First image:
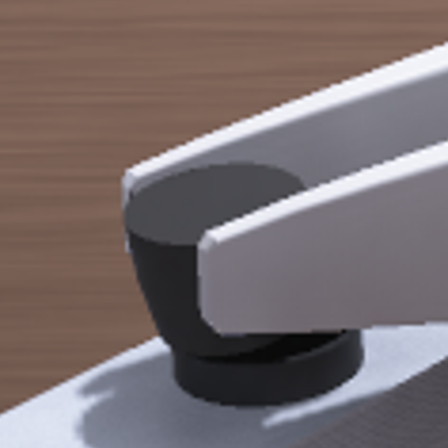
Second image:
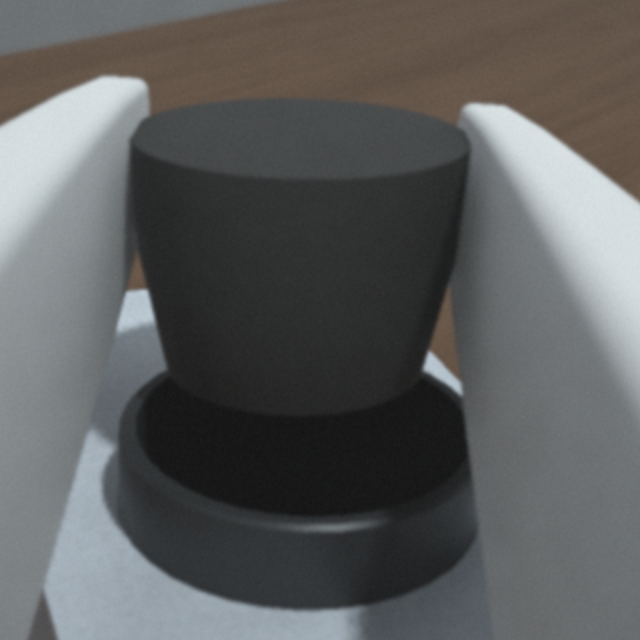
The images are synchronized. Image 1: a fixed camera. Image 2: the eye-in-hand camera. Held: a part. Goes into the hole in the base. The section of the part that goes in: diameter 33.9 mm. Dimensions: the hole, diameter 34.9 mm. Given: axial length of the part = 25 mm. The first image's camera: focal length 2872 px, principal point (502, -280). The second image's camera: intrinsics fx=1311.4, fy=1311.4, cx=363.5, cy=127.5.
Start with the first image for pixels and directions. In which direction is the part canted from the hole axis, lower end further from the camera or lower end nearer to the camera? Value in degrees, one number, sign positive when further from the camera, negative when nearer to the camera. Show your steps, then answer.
If it were straight, the part would be seen about 66° from end-on
It's seen about 63° from end-on
Its back end leans 66 - 63 = 3° nearer to the camera, so its lower end points further from the camera
Answer: 3

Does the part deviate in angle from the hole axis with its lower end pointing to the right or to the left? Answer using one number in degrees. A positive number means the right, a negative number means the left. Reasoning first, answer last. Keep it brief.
Lower end at (229, 320)
20 mm back along its center line: (217, 228)
If it were straight, that would be at (221, 225)
The difference has a component of 4.2 px to the left
At about 5.12 px/mm, that's 4.2 / 5.12 = 0.8 mm
Its back end leans asin(0.8 / 20) = 2° that way, so its lower end points to the right
Answer: 2

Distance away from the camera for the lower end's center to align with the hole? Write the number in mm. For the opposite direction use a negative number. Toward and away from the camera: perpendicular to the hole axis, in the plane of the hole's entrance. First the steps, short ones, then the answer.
The first image: lower end at (229, 320), hole at (265, 322)
The second image: lower end at (295, 359), hole at (304, 422)
Let g be the gap along the axis, d the offset away from the first image's camera, and s the offset to the right in the first image
s ≈ -7.2 mm
In the first image it looks 1.0 mm out along the axis: 0.91 g + 0.41 d = 1.0
In the second image it looks -1.4 mm across the axis (right is positive): 0.93 d - 0.36 s = -1.4
Solving: g = 3.0 mm, d = -4.3 mm
Answer: 4.3

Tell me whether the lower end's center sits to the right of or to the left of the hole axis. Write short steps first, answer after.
Lower end at (229, 320), hole at (265, 322)
Gap along the axis ≈ 3.1 mm
Pushed straight in, it lands at (230, 335)
Its miss has a component of 36.1 px to the left
Scale that way ≈ 5.05 px/mm
Offset = 36.1 / 5.05 = 7.1 mm
Answer: Left

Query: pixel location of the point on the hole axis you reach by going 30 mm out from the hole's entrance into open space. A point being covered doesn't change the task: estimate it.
(254, 180)

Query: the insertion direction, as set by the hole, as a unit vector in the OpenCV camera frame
[0.06, 0.97, 0.22]

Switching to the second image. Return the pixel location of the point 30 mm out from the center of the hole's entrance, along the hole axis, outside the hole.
(321, 148)

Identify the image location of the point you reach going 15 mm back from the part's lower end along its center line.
(298, 228)

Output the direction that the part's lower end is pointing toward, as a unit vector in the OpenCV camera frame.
[-0.04, 0.97, 0.23]

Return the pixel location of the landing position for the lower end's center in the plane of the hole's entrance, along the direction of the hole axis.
(294, 384)

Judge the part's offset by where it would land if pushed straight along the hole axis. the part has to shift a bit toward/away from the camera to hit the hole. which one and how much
toward, 8.2 mm

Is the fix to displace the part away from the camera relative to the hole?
No
